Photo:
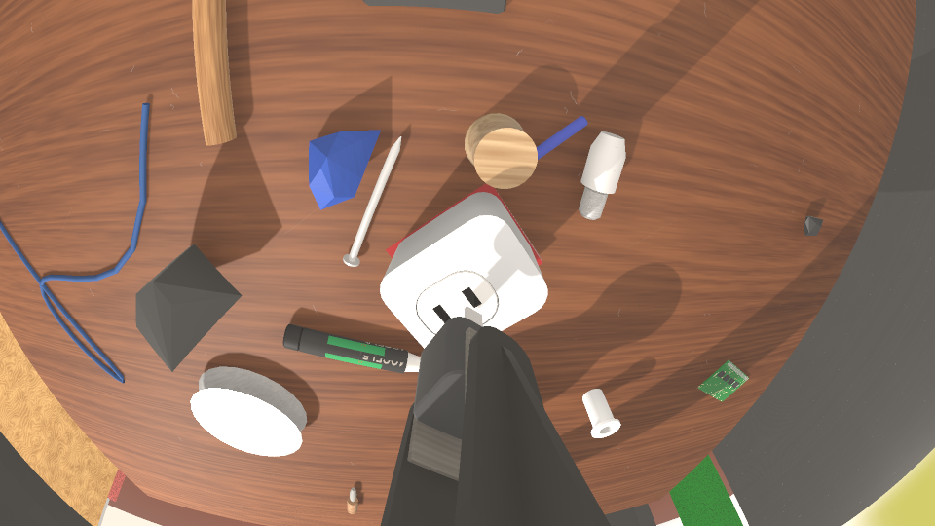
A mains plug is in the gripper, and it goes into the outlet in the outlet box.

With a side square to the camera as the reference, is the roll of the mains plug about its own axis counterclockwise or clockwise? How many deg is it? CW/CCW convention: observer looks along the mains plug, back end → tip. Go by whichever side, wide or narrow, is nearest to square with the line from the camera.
clockwise, 35 deg
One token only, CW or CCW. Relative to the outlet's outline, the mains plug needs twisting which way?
CW
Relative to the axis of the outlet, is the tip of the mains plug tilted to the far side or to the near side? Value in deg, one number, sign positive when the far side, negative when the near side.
0
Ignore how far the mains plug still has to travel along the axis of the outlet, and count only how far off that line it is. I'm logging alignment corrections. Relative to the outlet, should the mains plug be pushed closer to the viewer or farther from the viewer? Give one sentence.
It should be pushed closer to the viewer.
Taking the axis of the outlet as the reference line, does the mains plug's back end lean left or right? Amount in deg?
right, 1 deg
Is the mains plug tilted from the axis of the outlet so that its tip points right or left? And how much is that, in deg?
left, 1 deg
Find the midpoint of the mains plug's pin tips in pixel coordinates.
(462, 324)
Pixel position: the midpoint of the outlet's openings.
(457, 306)
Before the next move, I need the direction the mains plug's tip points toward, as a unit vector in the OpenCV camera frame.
[-0.02, -0.41, 0.91]
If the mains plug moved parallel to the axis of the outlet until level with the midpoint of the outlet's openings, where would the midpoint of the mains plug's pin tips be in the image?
(462, 312)
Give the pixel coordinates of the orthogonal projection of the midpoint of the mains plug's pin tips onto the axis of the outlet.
(456, 317)
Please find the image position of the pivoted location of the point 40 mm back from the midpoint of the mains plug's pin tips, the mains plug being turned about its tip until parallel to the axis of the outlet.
(460, 407)
